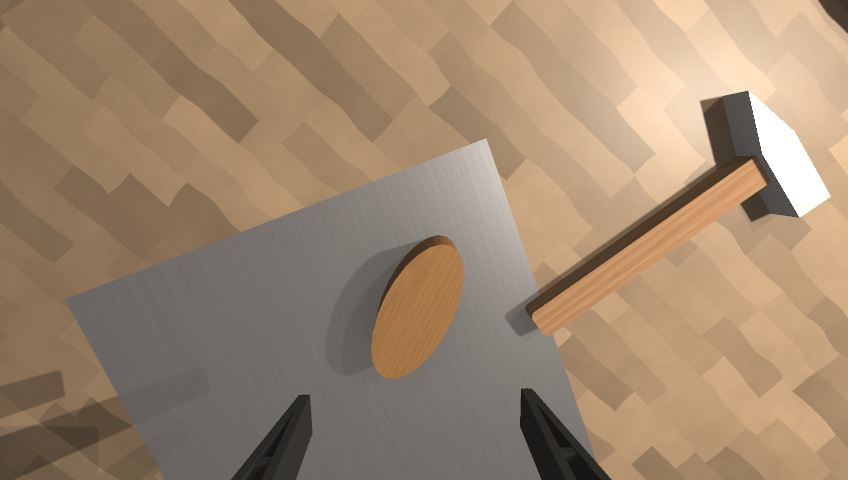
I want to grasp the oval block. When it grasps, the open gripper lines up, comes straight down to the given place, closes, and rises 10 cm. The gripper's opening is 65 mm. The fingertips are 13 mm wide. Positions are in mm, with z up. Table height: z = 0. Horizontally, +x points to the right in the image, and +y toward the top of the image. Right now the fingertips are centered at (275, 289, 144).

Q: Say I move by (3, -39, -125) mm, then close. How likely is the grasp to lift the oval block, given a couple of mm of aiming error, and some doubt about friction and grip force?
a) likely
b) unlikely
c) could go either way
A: c

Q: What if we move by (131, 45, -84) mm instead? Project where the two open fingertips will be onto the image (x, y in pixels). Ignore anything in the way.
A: (616, 228) and (746, 225)

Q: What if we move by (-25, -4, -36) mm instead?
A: (268, 371) and (434, 366)

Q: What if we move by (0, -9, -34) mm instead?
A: (331, 386) and (498, 381)

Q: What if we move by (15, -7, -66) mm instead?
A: (376, 345) and (517, 342)

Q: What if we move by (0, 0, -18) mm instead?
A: (323, 384) and (507, 379)

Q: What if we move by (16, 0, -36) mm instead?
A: (374, 360) and (538, 356)
